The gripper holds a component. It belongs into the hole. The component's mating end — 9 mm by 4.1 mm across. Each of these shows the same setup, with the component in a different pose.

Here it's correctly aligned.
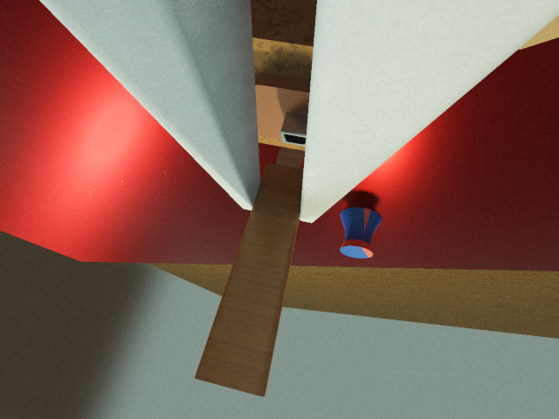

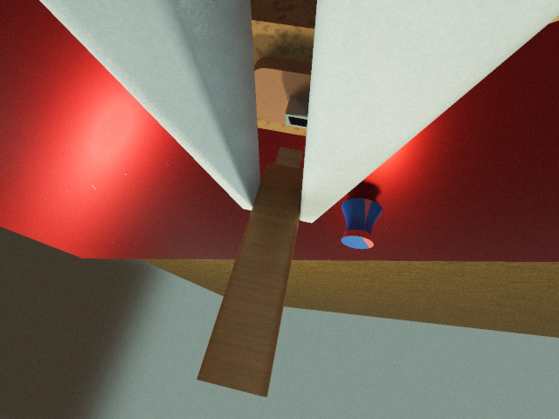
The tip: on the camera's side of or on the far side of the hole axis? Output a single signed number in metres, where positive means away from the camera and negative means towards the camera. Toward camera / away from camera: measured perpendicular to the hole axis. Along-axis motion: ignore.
0.0000

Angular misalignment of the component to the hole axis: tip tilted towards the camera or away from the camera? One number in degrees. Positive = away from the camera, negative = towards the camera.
0

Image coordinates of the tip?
(291, 152)

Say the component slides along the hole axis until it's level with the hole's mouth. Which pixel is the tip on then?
(299, 121)

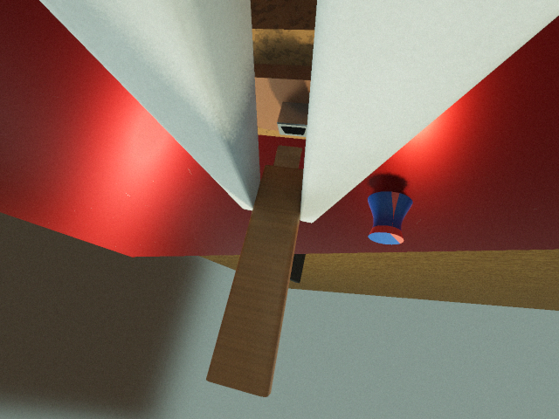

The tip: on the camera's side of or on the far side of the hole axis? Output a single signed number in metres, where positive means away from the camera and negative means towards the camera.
+0.0021

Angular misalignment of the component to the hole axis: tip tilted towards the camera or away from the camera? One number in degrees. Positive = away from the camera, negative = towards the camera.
-6

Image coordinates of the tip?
(290, 149)

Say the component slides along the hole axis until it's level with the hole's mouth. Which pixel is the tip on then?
(294, 134)

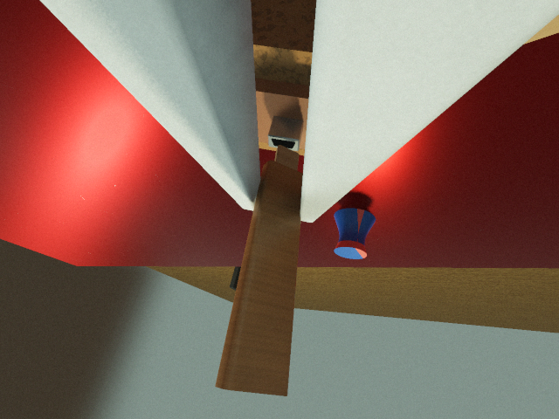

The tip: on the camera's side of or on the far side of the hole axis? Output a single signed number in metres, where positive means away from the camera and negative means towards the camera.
-0.0004

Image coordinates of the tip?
(286, 151)

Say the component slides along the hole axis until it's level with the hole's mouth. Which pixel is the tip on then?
(288, 144)
